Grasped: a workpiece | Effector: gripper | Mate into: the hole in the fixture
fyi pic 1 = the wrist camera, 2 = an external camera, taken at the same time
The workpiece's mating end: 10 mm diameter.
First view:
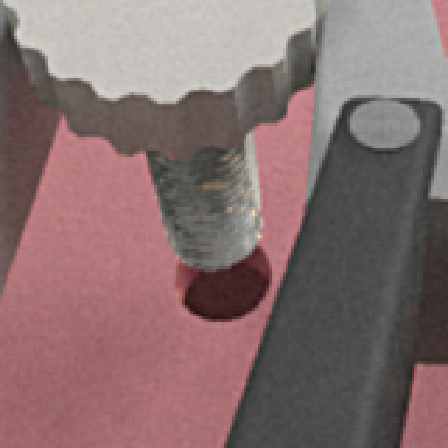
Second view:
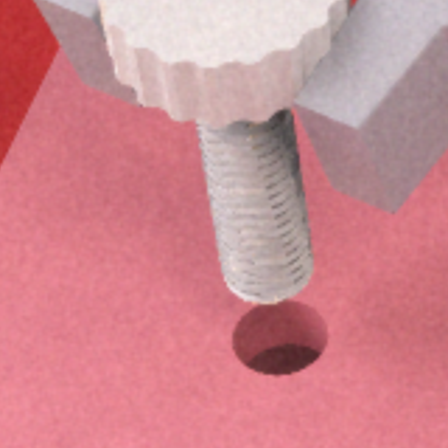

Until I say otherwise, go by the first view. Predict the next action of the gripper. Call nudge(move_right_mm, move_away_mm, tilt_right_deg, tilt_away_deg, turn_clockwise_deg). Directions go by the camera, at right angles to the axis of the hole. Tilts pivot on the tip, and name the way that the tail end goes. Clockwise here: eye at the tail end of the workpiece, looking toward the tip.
nudge(-0.1, -0.2, 0, 0, 0)
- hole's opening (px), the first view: (223, 276)
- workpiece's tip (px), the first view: (214, 227)
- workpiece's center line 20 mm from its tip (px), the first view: (196, 128)
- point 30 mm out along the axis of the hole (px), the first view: (197, 140)
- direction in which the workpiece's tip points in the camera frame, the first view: [-0.04, 0.59, 0.80]
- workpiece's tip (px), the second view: (268, 270)
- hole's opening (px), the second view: (280, 337)
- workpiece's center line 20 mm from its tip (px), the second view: (248, 144)
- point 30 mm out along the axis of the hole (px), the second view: (252, 153)
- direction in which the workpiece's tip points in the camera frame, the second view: [0.01, 0.63, 0.78]
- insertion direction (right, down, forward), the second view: [0.00, 0.63, 0.78]
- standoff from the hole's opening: 11.7 mm
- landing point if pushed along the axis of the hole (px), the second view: (279, 339)
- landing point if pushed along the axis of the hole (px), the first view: (223, 274)
